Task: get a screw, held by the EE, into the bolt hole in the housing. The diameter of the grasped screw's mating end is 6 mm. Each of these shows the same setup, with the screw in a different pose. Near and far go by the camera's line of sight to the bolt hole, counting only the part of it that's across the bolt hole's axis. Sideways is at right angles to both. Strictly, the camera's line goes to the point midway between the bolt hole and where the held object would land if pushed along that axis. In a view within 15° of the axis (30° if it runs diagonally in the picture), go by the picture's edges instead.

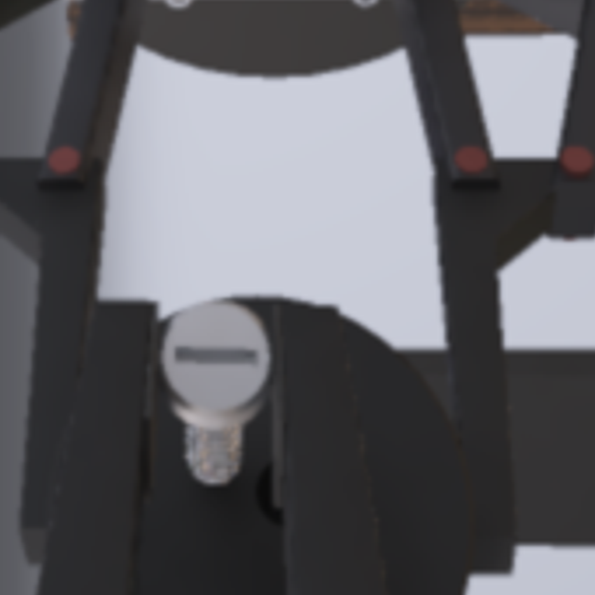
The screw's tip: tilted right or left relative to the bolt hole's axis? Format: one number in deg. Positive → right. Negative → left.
-4

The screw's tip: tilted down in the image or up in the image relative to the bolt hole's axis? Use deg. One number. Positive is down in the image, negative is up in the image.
2

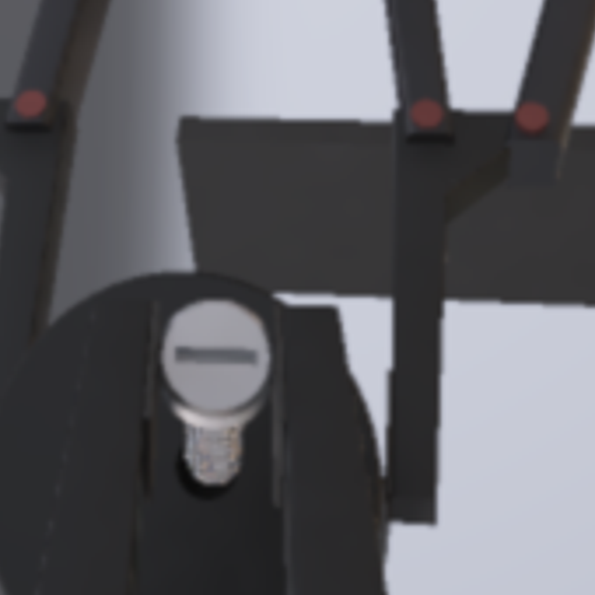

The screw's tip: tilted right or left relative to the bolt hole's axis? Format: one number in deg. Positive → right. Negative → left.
-7

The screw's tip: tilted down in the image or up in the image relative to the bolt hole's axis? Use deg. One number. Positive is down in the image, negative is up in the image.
10

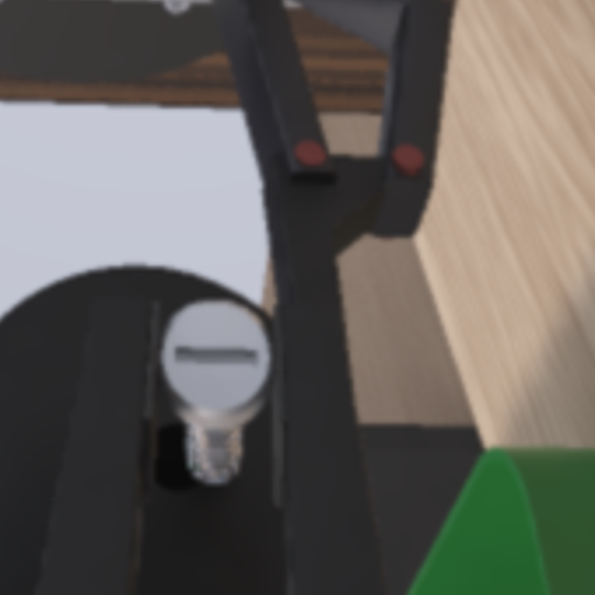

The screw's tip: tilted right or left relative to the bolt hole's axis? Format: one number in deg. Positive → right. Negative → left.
8

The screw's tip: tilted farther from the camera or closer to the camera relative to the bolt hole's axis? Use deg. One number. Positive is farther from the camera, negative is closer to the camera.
5

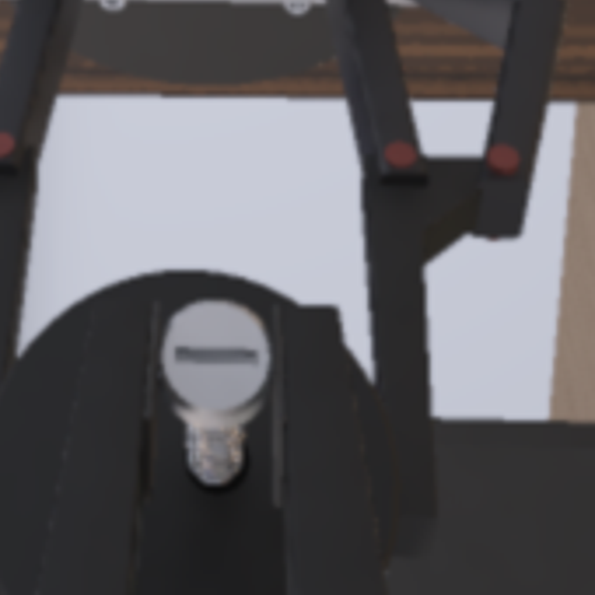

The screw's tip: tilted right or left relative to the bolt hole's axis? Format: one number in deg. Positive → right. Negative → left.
0

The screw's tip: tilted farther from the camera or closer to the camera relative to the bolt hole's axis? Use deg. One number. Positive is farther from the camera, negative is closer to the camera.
0

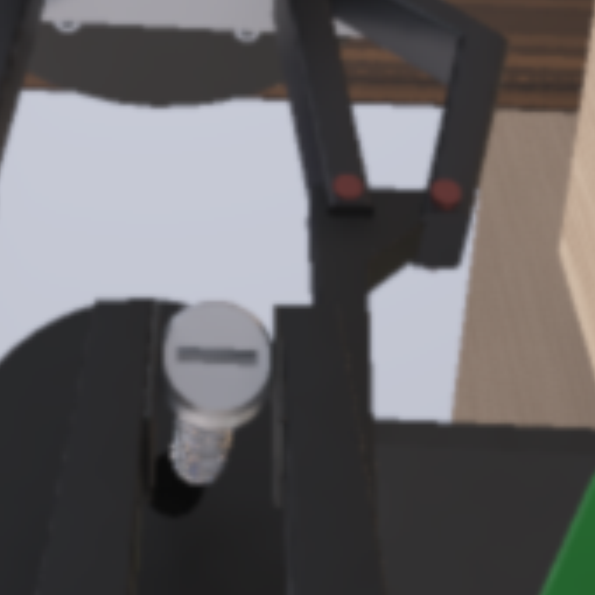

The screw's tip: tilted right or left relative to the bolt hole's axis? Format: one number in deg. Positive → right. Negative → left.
0

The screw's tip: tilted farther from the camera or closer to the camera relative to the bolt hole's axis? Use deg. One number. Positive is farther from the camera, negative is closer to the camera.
0

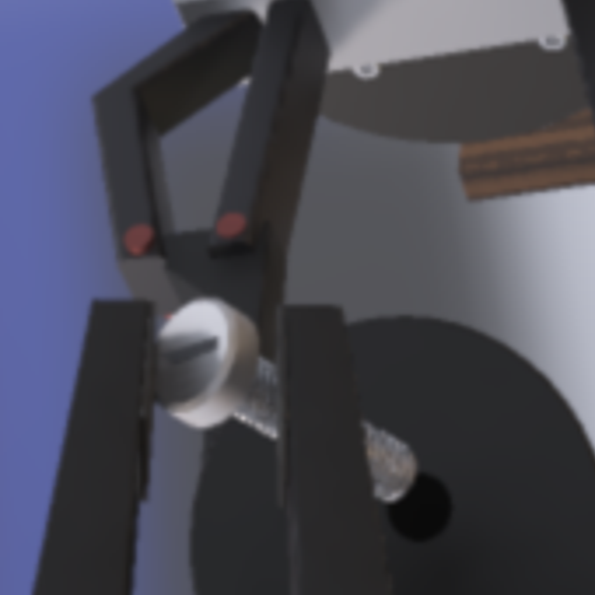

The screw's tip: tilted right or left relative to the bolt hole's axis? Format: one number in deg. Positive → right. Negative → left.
22

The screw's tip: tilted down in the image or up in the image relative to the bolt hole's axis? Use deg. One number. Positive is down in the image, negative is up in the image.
5

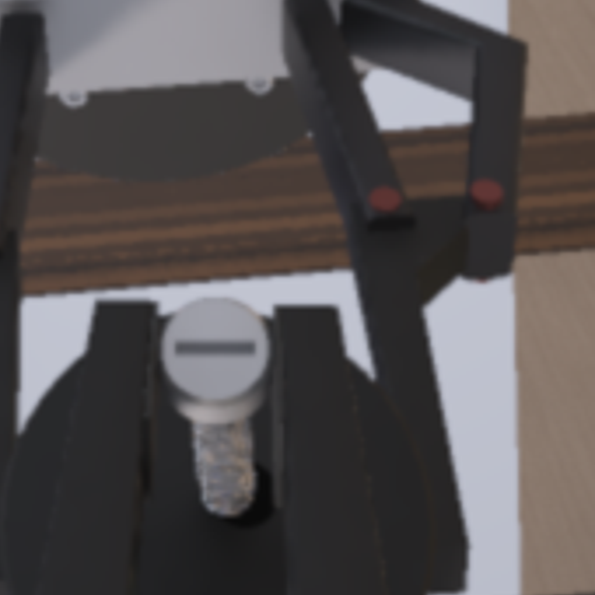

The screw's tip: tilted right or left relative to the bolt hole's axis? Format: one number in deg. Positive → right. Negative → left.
2

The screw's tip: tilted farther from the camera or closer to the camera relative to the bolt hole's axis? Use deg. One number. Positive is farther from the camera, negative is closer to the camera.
-1

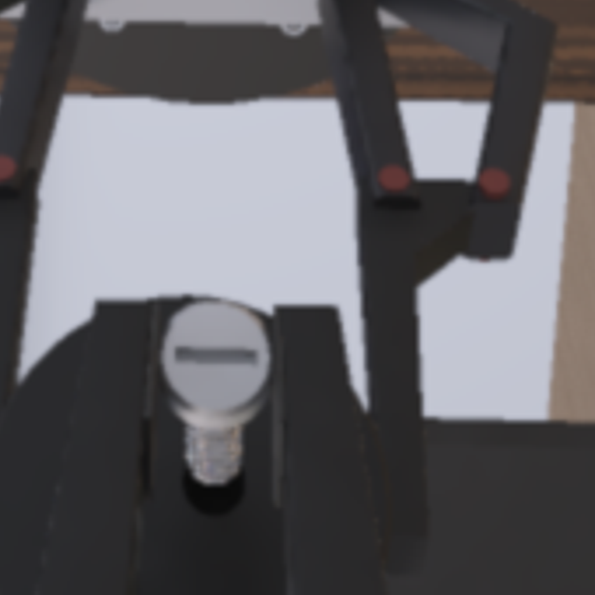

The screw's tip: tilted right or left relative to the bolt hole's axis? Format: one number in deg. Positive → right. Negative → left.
0

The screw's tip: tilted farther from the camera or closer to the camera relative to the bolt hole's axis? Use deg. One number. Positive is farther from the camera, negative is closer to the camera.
0
